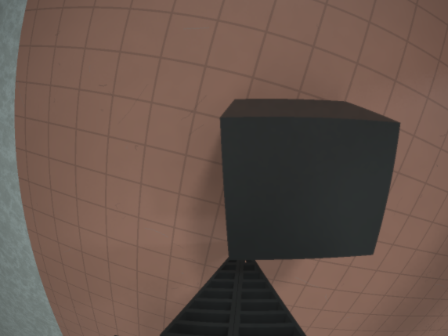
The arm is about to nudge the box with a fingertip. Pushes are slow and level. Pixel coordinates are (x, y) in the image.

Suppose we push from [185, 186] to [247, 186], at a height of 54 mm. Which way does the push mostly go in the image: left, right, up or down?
right

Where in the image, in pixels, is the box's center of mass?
[298, 167]

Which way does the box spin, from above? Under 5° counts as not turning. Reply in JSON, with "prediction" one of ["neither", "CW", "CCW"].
{"prediction": "neither"}
